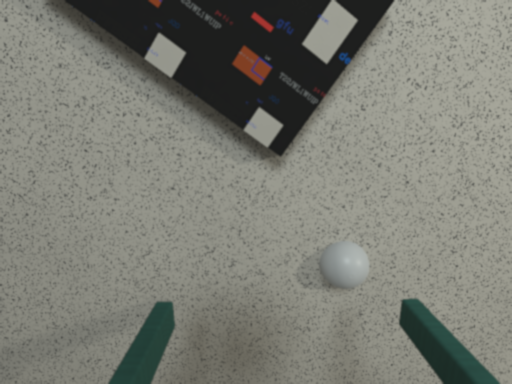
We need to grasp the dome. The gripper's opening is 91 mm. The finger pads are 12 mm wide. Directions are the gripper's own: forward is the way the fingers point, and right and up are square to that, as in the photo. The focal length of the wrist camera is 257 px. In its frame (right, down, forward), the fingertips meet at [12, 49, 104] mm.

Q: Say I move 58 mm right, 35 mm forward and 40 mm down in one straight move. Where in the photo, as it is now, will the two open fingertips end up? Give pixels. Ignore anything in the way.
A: [300, 332] and [461, 330]

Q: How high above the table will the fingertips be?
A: 31 mm

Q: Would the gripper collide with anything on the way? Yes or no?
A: No

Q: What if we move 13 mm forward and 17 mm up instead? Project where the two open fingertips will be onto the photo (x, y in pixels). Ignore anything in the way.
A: [179, 261] and [388, 259]

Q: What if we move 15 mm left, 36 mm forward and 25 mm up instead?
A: [162, 225] and [338, 223]
